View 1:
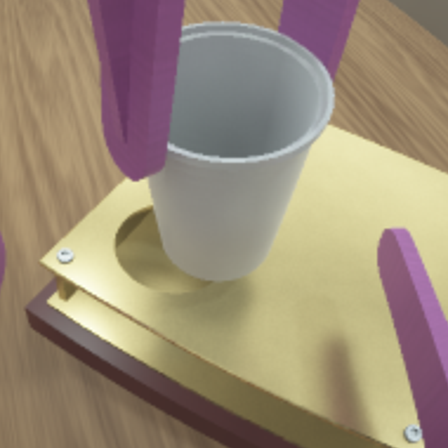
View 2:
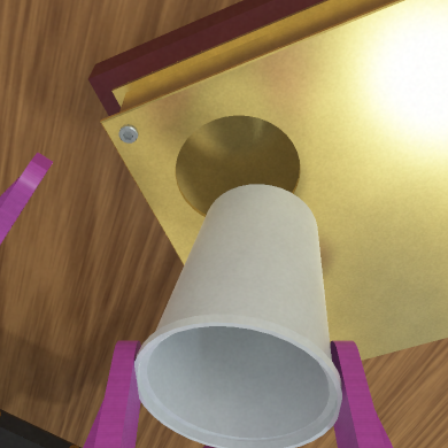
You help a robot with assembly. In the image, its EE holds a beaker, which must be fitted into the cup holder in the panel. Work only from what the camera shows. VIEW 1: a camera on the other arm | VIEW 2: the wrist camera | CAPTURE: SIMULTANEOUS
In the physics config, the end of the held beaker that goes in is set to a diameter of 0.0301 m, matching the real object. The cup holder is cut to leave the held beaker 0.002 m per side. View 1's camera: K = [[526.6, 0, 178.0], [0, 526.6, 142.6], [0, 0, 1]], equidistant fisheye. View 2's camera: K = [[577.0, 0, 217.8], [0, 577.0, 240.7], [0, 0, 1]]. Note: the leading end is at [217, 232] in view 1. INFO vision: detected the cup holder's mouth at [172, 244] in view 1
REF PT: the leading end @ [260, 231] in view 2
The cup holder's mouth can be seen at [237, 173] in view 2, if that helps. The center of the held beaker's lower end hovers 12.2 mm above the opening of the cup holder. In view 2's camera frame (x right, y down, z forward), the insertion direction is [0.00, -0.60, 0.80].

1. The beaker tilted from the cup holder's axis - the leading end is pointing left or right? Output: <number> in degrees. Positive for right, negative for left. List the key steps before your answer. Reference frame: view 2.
Leading end at [260, 231]
50 mm back along its center line: [236, 385]
If it were straight, that would be at [275, 379]
The difference has a component of 39.6 px left
At about 5.04 px/mm, that's 39.6 / 5.04 = 7.9 mm
Its rear end leans asin(7.9 / 50) = 9° that way, so its leading end points right
So: 9

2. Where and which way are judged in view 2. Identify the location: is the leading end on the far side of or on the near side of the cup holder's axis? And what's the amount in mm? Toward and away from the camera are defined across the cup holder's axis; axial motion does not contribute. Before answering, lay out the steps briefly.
View 2: leading end at [260, 231], cup holder at [237, 173]
View 1: leading end at [217, 232], cup holder at [172, 244]
Let g be the gap along the axis, d the offset away from view 2's camera, and s the offset to the right in view 2
s ≈ 4.9 mm
In view 2 it looks 15.6 mm out along the axis: 0.5 g + 0.87 d - 0.03 s = 15.6
In view 1 it looks 4.6 mm out along the axis: 0.64 g - 0.53 d + 0.55 s = 4.6
Solving: g = 12.2 mm, d = 11.1 mm
So: Far side, 11.1 mm

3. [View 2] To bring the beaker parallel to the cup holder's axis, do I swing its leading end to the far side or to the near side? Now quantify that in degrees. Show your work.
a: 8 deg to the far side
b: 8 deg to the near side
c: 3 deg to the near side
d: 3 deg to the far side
If it were straight, the beaker would be seen about 36° from end-on
It's seen about 39° from end-on
Its rear end leans 39 - 36 = 3° to the far side, so its leading end points to the near side
So: d

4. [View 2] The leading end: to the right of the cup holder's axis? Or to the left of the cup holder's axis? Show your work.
Leading end at [260, 231], cup holder at [237, 173]
Gap along the axis ≈ 12.2 mm
Pushed straight in, it lands at [258, 206]
Its miss has a component of 17.6 px right
Scale that way ≈ 3.61 px/mm
Offset = 17.6 / 3.61 = 4.9 mm
So: Right
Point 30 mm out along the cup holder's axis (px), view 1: [181, 167]
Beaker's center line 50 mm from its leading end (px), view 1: [227, 89]
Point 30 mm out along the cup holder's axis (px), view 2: [241, 239]
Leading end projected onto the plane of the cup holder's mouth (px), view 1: [211, 260]
